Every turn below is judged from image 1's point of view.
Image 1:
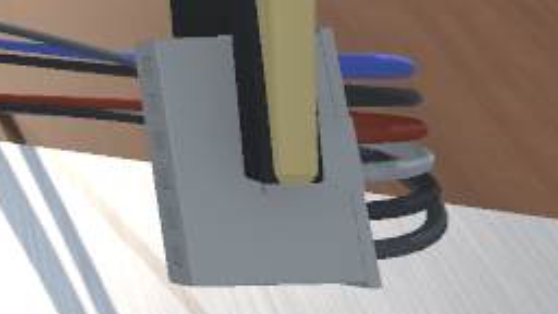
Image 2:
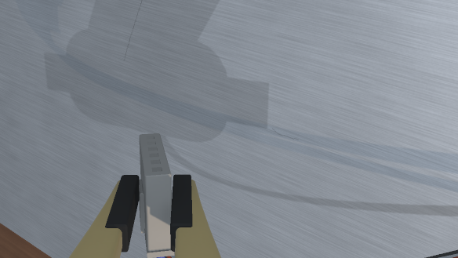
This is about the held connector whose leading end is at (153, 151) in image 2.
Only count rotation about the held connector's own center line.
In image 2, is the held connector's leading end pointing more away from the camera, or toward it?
Toward

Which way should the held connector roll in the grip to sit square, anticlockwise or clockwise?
Clockwise

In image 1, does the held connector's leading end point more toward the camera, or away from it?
Toward
